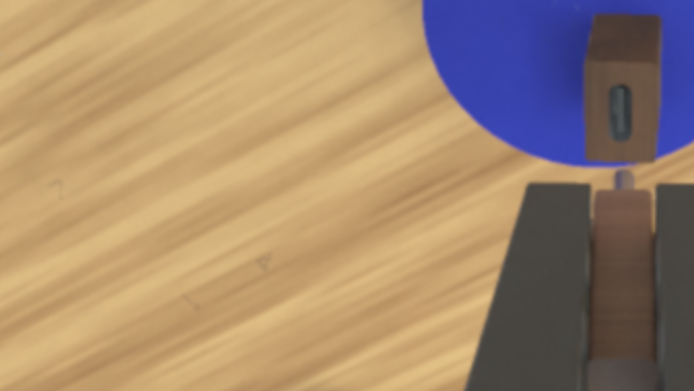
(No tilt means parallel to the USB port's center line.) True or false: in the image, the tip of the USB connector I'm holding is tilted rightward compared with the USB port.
False
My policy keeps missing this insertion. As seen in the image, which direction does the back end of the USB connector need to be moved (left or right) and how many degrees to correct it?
Left, 3.2 degrees
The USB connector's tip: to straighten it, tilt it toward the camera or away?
Toward, by 3.9°.
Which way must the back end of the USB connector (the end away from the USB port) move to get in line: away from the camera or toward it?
Away from the camera
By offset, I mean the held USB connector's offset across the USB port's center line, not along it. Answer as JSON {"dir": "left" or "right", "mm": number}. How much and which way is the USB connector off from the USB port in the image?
{"dir": "right", "mm": 1.7}
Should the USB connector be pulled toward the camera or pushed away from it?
pushed
